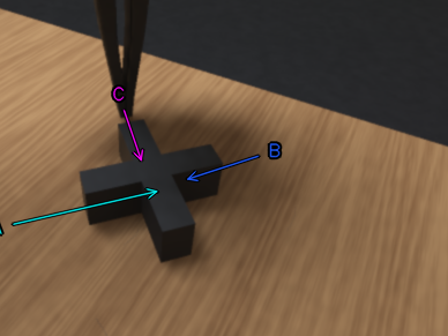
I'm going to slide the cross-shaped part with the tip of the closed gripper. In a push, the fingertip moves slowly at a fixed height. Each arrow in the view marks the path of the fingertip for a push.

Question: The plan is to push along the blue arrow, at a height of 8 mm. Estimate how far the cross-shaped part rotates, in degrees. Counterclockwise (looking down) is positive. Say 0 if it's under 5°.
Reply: 0
